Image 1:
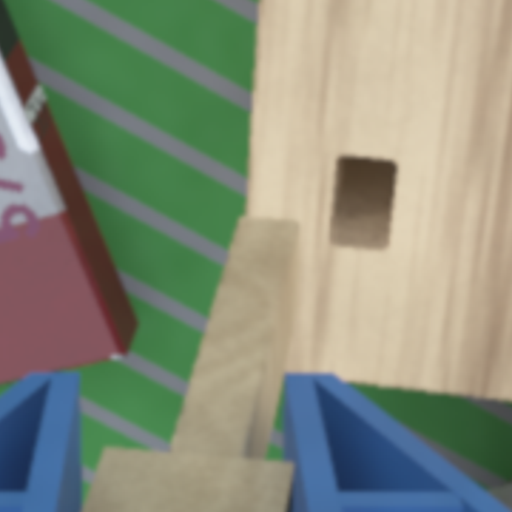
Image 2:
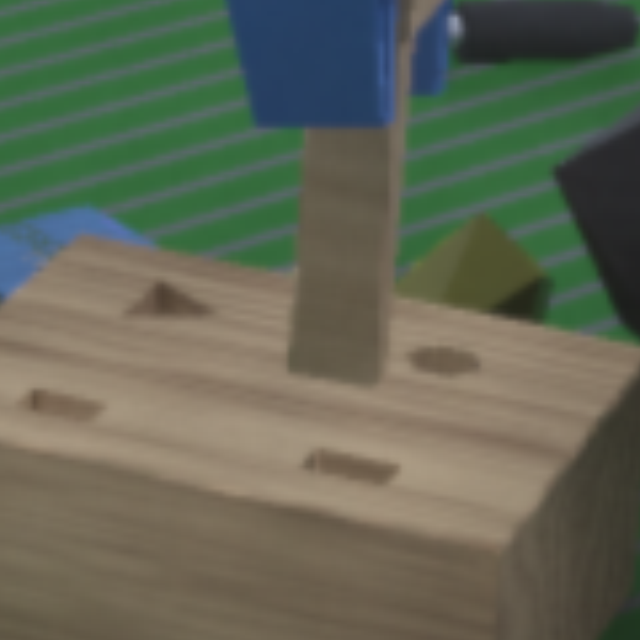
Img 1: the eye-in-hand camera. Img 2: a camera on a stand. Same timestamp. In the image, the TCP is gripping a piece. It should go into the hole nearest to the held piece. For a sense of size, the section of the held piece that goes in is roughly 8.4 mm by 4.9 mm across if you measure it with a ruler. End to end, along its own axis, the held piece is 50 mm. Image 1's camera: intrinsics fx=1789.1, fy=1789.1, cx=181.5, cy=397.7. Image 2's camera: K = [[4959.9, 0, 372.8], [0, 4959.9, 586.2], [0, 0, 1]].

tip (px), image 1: (268, 265)
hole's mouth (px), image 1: (362, 203)
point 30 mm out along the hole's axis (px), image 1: (329, 392)
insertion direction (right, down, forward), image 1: [0.16, -0.54, 0.83]
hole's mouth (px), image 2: (350, 466)
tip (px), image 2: (337, 370)
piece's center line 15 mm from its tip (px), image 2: (348, 219)
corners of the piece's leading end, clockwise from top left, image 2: (301, 353), (388, 369), (373, 388), (285, 372)
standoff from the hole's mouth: 12.5 mm
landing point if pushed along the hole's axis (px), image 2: (328, 493)
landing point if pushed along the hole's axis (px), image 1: (286, 195)

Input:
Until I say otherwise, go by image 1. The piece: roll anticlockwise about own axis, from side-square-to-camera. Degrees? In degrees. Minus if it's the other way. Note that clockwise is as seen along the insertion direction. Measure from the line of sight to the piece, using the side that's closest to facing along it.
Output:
12

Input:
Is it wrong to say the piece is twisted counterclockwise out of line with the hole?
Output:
No

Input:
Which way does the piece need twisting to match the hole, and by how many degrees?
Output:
Clockwise, 3°
